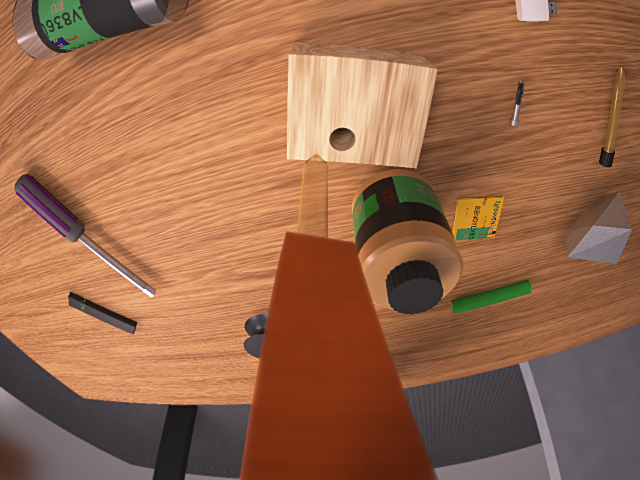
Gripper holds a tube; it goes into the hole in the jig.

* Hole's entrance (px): (342, 139)
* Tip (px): (316, 156)
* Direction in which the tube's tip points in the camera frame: [0.02, -0.70, 0.72]
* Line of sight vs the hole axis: 25.0°
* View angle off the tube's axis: 30.9°
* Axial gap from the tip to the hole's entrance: 37.5 mm
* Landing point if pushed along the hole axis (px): (318, 119)
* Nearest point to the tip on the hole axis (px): (346, 180)
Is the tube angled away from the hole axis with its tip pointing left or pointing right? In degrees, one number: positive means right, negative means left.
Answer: 0.2
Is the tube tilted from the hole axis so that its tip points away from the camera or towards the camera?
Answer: Towards
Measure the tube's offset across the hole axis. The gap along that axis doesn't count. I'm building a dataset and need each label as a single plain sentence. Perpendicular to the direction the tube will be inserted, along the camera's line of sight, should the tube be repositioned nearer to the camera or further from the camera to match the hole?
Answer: It should be repositioned further from the camera.
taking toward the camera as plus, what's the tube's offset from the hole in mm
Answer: +10.8 mm
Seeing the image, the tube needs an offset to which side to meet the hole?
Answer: The right
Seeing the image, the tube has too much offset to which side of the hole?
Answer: The left
